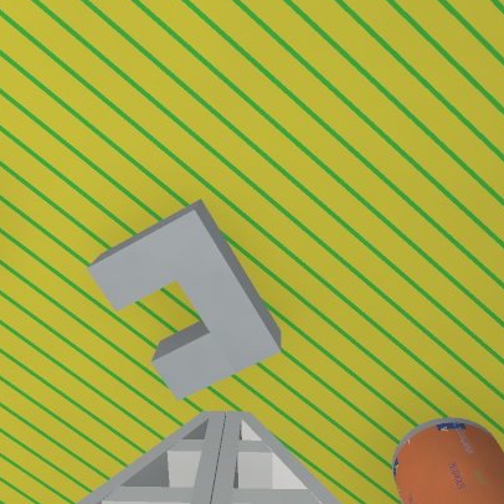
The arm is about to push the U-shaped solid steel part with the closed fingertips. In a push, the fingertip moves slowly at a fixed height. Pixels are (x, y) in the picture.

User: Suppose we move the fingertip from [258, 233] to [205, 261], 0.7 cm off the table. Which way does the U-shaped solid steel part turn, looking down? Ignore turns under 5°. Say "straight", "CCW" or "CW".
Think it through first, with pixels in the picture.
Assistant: In the picture, it goes mostly left.
The center of mass is at [195, 298].
The push's line passes above the center of mass.
Pushing left, above the center of mass, turns it counterclockwise.
Answer: CCW
